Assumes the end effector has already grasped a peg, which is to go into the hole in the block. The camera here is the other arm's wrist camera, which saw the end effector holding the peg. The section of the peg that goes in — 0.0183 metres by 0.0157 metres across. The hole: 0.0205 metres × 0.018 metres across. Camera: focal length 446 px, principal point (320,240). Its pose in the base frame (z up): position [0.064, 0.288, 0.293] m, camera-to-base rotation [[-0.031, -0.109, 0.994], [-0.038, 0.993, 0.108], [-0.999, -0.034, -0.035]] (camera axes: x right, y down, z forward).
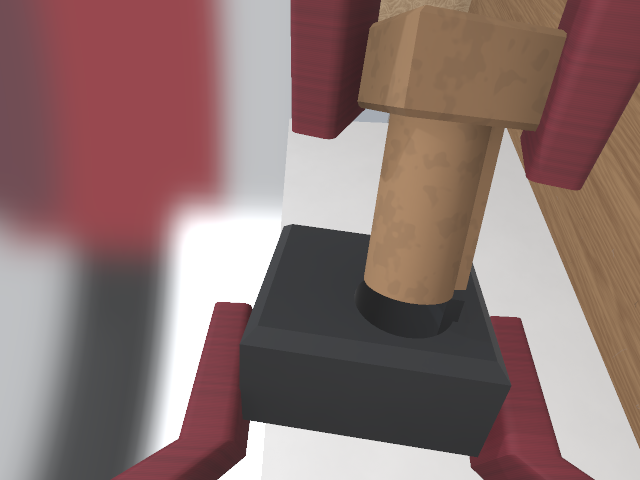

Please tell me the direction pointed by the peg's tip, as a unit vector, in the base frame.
[0.21, 0.97, 0.07]
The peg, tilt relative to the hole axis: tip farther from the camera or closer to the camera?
closer
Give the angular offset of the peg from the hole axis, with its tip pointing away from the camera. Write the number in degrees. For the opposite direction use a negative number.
-13
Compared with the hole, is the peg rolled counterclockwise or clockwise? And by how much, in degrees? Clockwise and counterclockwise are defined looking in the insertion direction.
counterclockwise, 18 degrees
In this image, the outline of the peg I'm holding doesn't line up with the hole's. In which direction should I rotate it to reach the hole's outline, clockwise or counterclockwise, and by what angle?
Clockwise, 18°.
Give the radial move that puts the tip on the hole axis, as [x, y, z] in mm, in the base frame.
[-0.6, 0.3, 0.2]
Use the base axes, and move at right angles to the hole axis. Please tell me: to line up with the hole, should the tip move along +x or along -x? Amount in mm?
-x, 0.6 mm
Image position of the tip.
(407,284)
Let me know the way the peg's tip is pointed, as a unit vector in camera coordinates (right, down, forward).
[-0.12, 0.94, 0.31]
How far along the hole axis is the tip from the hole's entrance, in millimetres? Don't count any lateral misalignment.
3.7 mm
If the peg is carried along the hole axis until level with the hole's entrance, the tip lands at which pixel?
(403,300)
